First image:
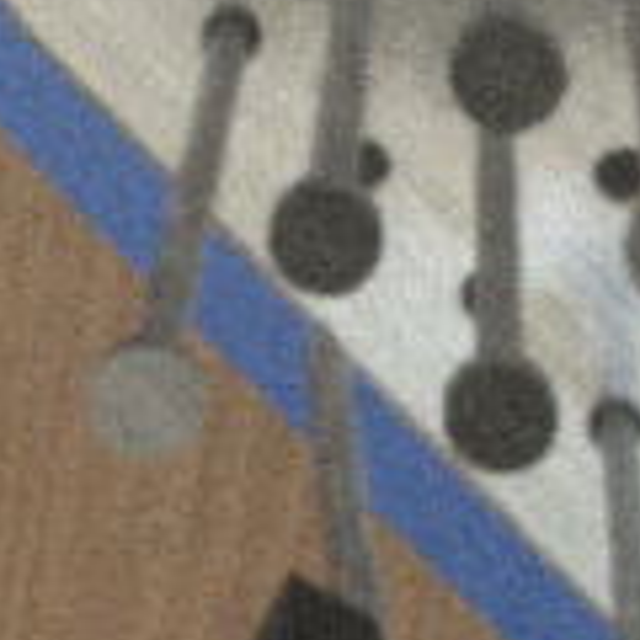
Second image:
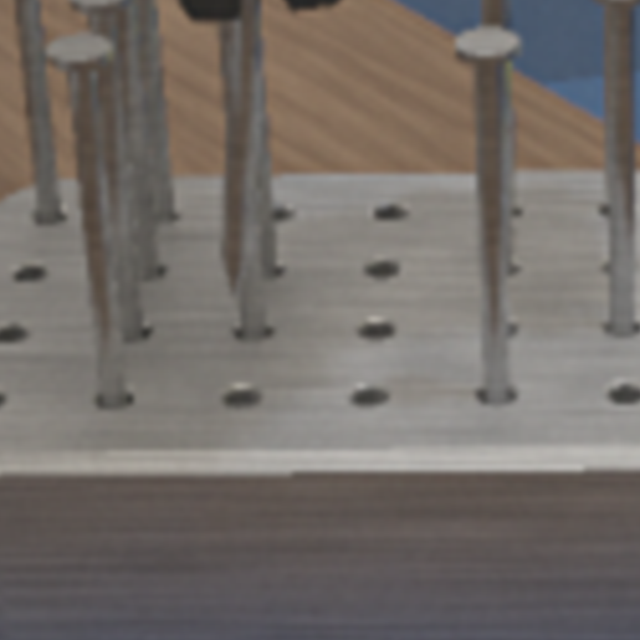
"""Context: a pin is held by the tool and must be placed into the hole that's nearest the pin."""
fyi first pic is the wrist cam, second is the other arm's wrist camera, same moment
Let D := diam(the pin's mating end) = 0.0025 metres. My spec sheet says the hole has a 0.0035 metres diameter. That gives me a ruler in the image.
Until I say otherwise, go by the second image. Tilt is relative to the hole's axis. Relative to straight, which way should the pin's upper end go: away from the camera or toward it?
Its upper end should go toward the camera.
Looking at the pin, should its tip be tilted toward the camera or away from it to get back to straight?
away
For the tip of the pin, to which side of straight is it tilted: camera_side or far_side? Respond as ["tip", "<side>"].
["tip", "camera_side"]
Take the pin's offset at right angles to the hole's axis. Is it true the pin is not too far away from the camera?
Yes
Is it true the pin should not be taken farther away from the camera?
No
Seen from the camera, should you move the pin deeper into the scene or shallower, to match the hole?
Deeper
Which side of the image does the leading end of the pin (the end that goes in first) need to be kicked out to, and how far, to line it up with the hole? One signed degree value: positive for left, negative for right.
-6.1°
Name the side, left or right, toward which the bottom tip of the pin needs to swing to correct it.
right
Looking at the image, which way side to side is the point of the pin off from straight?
Left
